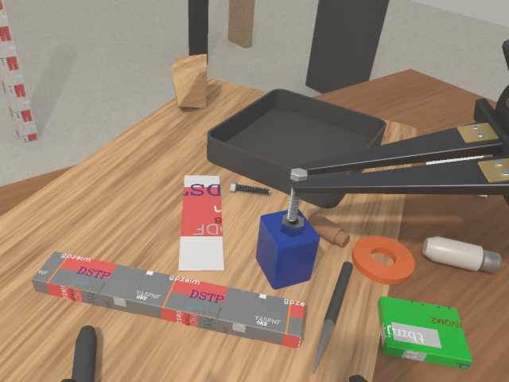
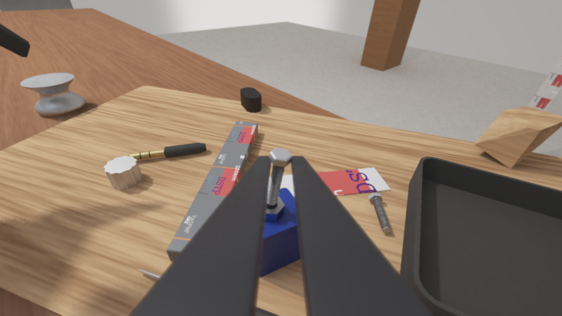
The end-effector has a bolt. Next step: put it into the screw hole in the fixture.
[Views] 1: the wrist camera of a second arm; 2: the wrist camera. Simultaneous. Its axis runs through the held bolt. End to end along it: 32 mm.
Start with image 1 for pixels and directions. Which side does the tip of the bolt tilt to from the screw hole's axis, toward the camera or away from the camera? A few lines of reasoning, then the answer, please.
Tip at [291, 218]
30 mm back along its center line: [298, 175]
If it were straight, that would be at [298, 178]
The difference has a component of 3.6 px away from the camera
At about 0.97 px/mm, that's 3.6 / 0.97 = 3.7 mm
Its back end leans asin(3.7 / 30) = 7° that way, so its tip points toward the camera
Final answer: toward
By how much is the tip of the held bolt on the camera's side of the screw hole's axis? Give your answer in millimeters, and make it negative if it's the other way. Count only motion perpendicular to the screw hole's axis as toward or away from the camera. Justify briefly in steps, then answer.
Image 1: tip at [291, 218], screw hole at [293, 220]
Image 2: tip at [271, 201], screw hole at [270, 204]
Let g be the gap along the axis, d the offset away from image 1's camera, and s the offset to the right in image 1
s ≈ -1.2 mm
In image 1 it looks 1.0 mm out along the axis: 0.77 g + 0.64 d = 1.0
In image 2 it looks 0.5 mm across the axis (right is positive): 0.99 d - 0.12 s = 0.5
Solving: g = 1.0 mm, d = 0.4 mm
Final answer: -0.4
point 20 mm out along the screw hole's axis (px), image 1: [297, 194]
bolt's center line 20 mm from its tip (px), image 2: [277, 173]
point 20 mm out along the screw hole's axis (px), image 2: [271, 175]
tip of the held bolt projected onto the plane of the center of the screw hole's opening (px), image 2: [271, 202]
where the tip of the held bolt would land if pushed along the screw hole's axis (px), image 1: [291, 220]
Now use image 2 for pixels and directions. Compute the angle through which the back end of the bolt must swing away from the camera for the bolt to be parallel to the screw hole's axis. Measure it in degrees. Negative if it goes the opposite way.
1
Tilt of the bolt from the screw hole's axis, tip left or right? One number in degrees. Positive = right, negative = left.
-7
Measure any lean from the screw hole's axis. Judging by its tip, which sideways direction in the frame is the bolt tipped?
Left
